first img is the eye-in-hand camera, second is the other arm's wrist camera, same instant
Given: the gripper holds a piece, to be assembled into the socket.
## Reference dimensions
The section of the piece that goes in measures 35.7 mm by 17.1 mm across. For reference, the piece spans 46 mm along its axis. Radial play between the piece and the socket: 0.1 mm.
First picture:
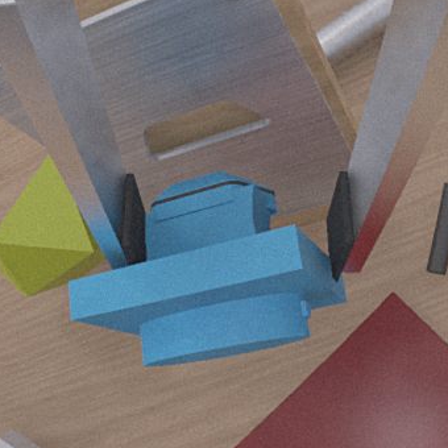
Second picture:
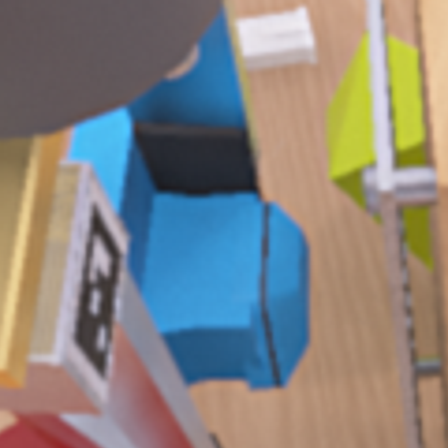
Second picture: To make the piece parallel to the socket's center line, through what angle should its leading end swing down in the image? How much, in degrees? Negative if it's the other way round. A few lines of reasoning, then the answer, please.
Leading end at (304, 278)
20 mm back along its center line: (189, 289)
If it were straight, that would be at (188, 287)
The difference has a component of 1.8 px down in the image
At about 5.79 px/mm, that's 1.8 / 5.79 = 0.3 mm
Its tail end leans asin(0.3 / 20) = 1° that way, so its leading end points up in the image
Answer: 1
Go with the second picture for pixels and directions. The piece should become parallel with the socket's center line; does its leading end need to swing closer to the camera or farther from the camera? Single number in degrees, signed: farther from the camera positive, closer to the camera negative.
3
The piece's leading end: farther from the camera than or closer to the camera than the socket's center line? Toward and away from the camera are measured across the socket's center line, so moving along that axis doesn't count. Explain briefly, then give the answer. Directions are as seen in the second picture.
The second picture: leading end at (304, 278), socket at (394, 269)
The first picture: leading end at (201, 184), socket at (198, 129)
Let g be the gap along the axis, d the offset away from the second picture's camera, and s the offset downward in the second picture
s ≈ 0.3 mm
In the second picture it looks 15.5 mm out along the axis: 1.0 g - 0.02 d = 15.5
In the first picture it looks 15.0 mm out along the axis: 0.86 g + 0.48 d + 0.19 s = 15.0
Solving: g = 15.6 mm, d = 3.2 mm
Answer: Farther
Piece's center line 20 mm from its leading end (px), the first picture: (210, 254)
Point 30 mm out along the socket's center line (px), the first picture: (211, 228)
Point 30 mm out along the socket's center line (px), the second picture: (217, 283)
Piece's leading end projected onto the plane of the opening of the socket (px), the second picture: (394, 270)
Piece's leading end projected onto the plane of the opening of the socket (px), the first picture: (195, 135)
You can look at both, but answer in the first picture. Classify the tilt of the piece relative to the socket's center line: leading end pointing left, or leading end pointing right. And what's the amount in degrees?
0°
